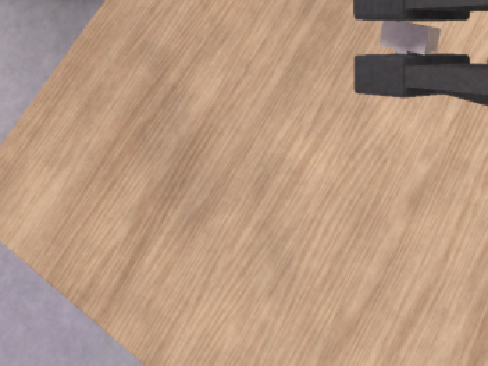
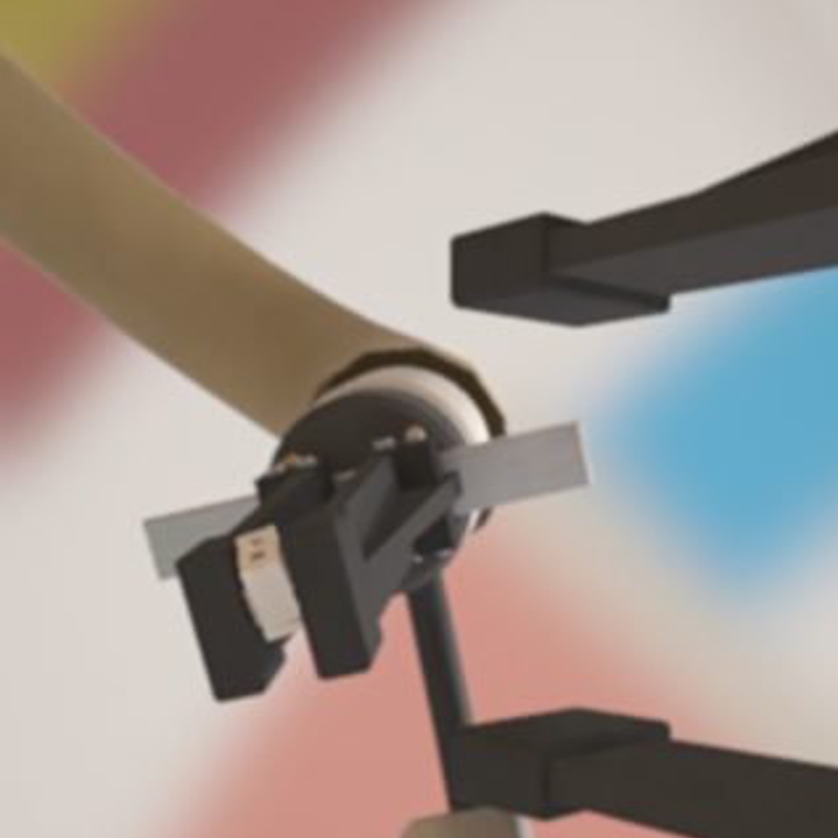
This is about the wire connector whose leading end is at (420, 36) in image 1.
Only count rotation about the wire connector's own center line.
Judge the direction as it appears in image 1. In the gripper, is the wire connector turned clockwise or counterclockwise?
Clockwise
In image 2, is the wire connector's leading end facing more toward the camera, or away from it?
Toward
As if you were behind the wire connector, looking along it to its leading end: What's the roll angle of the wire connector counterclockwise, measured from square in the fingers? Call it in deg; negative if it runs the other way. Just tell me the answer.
-11
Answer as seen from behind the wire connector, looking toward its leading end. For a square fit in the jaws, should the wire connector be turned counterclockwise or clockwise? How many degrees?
11 deg counterclockwise
